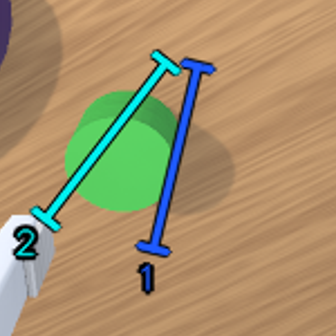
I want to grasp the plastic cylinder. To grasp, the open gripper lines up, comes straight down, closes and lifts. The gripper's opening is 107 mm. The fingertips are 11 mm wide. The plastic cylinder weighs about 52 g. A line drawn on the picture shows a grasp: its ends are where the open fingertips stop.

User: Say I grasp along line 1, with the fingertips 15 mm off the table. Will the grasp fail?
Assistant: Yes.
